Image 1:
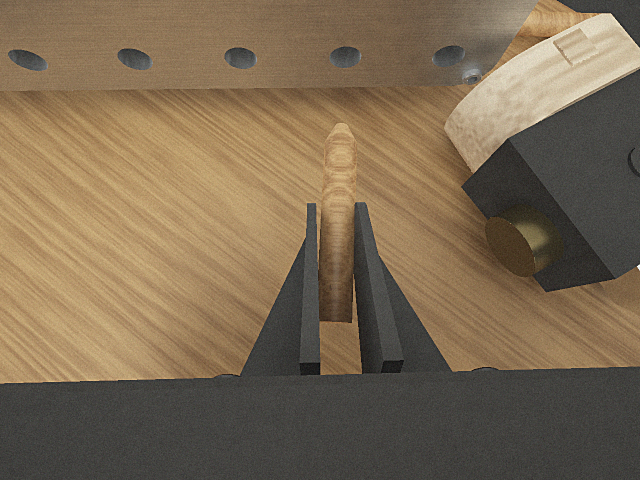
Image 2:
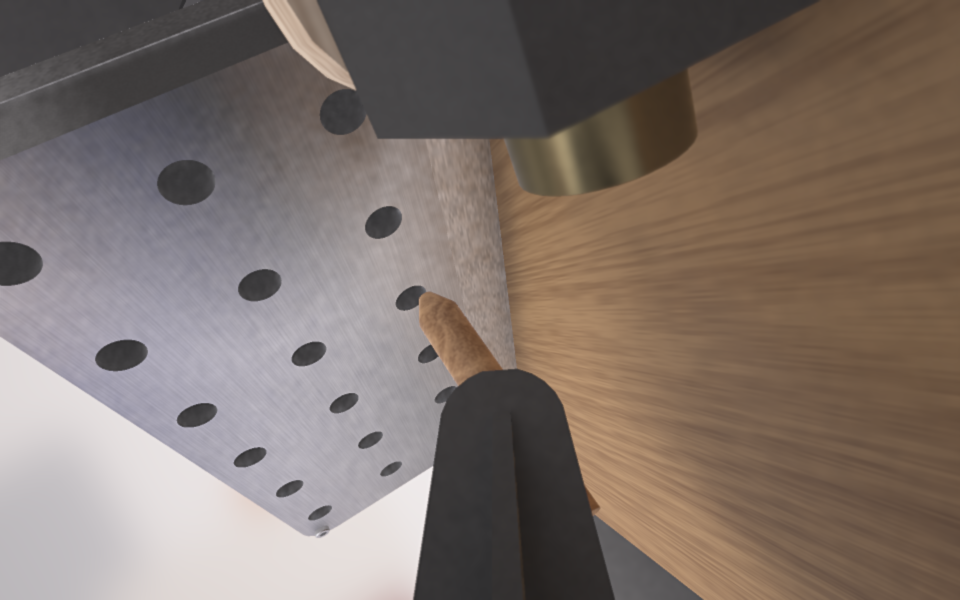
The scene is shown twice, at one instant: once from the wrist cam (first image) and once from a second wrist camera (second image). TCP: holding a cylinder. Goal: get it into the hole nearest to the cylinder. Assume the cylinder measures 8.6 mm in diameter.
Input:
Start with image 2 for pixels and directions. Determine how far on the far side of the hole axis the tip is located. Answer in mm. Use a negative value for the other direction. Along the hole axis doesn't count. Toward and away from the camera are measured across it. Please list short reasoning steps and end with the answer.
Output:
Image 2: tip at (426, 297), hole at (383, 222)
Image 1: tip at (341, 126), hole at (345, 57)
Let g be the gap along the axis, d the offset away from image 2's camera, and s the offset to the right in image 2
s ≈ -1.8 mm
In image 2 it looks 17.1 mm out along the axis: 0.72 g + 0.7 d + 0.01 s = 17.1
In image 1 it looks -1.8 mm across the axis (right is positive): -1.0 d + 0.09 s = -1.8
Solving: g = 22.2 mm, d = 1.6 mm
Final answer: +1.6
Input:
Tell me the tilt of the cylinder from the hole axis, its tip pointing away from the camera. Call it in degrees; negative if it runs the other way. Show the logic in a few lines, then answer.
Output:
Tip at (426, 297)
10 mm back along its center line: (450, 333)
If it were straight, that would be at (450, 331)
The difference has a component of 1.8 px away from the camera
At about 2.68 px/mm, that's 1.8 / 2.68 = 0.7 mm
Its back end leans asin(0.7 / 10) = 4° that way, so its tip points toward the camera
Final answer: -4
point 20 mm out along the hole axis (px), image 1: (347, 121)
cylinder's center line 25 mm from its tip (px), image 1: (338, 215)
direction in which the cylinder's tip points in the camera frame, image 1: [0.05, -0.97, 0.24]
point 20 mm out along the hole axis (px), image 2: (425, 280)
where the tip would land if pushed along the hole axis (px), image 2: (380, 231)
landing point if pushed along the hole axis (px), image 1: (338, 54)
